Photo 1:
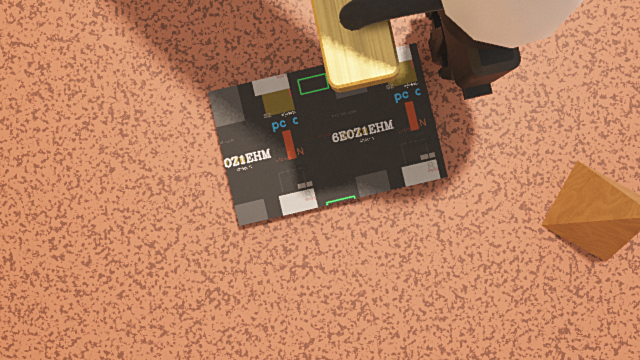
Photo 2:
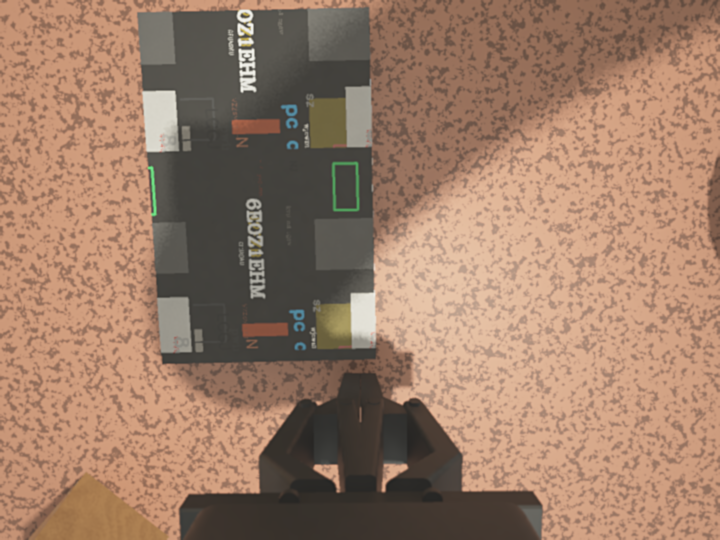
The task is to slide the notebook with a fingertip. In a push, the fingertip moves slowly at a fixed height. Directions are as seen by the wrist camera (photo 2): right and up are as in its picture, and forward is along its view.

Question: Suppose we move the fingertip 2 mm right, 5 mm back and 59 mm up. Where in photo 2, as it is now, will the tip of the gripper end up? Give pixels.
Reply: (364, 268)

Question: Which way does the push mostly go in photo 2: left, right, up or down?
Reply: up

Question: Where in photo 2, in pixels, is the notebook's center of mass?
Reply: (265, 195)

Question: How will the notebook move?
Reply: It slides, and turns counterclockwise by about 15° (seen from above).

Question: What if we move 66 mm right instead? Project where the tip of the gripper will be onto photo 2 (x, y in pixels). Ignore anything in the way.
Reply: (499, 392)

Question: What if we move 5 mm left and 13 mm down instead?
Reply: (348, 420)
